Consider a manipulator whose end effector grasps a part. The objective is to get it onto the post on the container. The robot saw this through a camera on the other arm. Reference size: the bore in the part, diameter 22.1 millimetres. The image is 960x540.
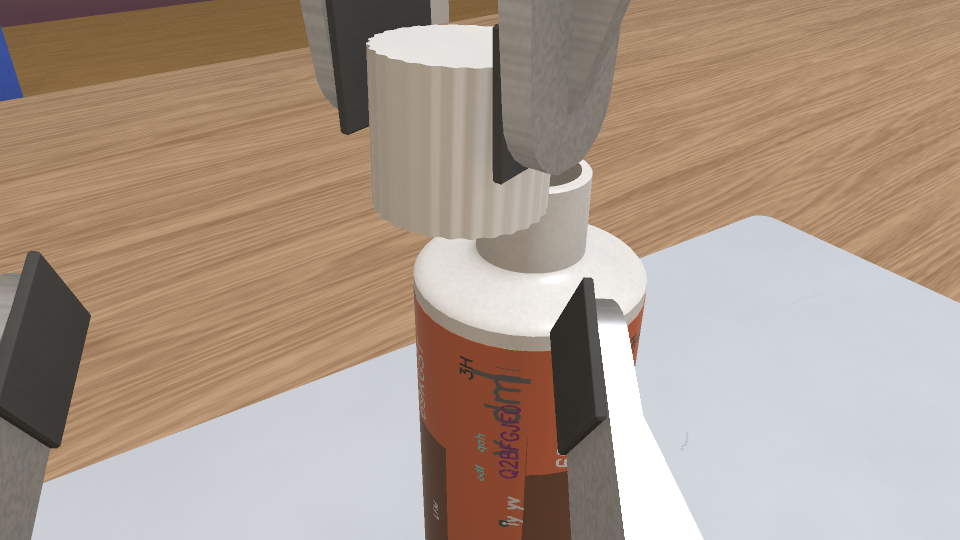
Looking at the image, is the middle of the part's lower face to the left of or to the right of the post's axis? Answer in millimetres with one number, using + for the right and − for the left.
-12.1
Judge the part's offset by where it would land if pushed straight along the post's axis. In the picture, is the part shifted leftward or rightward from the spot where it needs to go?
It's shifted leftward.
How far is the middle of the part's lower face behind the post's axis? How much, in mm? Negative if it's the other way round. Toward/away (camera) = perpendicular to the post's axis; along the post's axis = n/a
-17.7
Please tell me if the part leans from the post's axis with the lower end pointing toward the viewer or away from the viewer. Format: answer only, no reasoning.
toward
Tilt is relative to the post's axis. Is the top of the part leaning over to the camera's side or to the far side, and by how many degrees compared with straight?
To the far side, 2 degrees.
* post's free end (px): [534, 167]
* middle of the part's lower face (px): [460, 200]
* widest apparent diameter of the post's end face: 112 px
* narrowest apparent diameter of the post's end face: 44 px
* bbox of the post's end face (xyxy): [478, 146, 590, 190]
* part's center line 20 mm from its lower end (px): [463, 71]
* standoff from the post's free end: 1.8 mm
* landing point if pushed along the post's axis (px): [460, 210]
